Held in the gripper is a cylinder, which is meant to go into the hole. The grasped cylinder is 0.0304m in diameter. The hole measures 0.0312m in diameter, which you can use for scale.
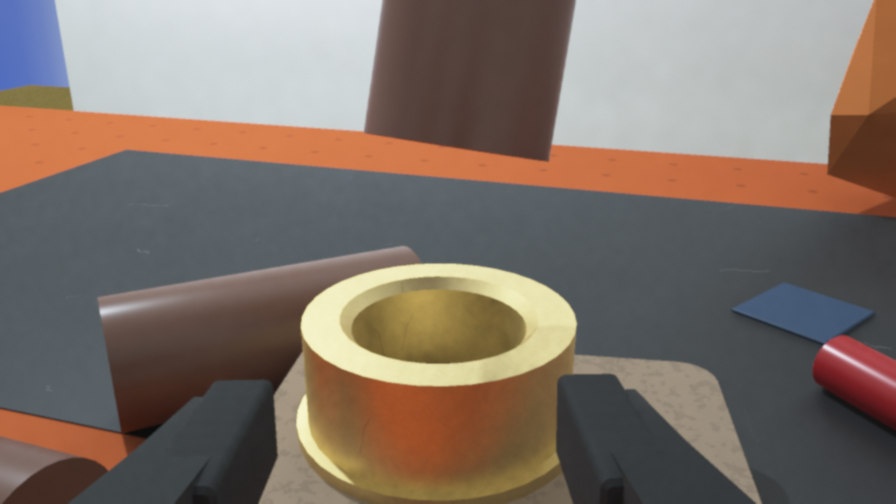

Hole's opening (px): (439, 314)
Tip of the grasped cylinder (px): (456, 147)
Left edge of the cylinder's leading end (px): (364, 133)
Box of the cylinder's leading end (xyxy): [364, 133, 548, 161]
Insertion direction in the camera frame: [0.00, 0.93, 0.36]
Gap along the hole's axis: 30 mm
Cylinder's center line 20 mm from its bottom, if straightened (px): (457, 19)
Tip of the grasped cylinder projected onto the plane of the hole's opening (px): (454, 316)

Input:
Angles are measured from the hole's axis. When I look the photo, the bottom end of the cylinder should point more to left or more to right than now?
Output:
right

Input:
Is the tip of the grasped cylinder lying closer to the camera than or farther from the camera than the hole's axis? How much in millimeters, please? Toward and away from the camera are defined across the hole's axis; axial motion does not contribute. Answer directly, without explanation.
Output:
0 mm

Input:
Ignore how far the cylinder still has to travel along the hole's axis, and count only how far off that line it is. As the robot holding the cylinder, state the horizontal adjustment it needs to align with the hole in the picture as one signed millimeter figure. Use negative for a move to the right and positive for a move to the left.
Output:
+3 mm

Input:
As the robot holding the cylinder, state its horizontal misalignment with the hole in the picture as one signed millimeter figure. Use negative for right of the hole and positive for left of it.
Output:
-3 mm

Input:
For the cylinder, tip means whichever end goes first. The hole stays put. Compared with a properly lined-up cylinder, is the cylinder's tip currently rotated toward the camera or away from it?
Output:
The tip is rotated 14° toward the camera.

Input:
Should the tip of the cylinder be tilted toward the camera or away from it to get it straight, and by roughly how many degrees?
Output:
Away from the camera, 14°
